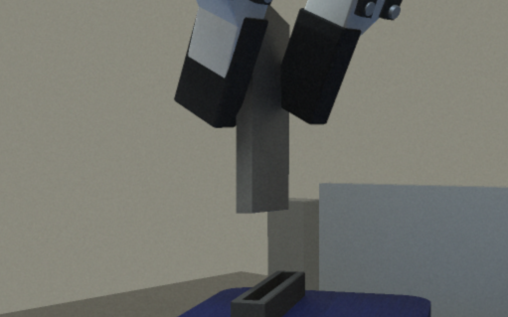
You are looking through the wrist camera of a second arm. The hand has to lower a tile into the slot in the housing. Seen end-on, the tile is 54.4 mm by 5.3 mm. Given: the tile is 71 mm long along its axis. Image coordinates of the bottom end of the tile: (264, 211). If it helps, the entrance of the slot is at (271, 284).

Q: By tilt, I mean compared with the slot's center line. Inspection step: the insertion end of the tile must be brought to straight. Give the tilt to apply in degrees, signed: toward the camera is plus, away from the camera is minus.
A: -3.4°
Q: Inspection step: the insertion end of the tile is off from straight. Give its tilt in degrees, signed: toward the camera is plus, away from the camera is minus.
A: 3.4°
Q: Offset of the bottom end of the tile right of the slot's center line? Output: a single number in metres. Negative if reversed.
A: -0.0021
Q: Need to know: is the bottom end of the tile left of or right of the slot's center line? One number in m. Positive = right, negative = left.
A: -0.0021
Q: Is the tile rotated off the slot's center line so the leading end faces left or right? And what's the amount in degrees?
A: Left, 0.8°
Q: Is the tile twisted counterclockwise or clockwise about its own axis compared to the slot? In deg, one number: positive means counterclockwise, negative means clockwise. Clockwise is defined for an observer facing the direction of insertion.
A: 1.0
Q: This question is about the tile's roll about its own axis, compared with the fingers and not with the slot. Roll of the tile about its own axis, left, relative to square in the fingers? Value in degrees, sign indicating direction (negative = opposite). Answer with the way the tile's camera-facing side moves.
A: -28.8
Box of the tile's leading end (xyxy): [235, 209, 288, 213]
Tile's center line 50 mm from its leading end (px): (265, 67)
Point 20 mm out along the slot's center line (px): (271, 229)
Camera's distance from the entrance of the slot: 25.8 cm
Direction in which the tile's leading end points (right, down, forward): [0.00, 1.00, 0.06]
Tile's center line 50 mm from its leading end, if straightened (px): (263, 66)
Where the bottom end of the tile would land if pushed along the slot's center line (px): (265, 285)
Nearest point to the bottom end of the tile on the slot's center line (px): (270, 210)
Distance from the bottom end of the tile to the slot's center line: 0.0024 m
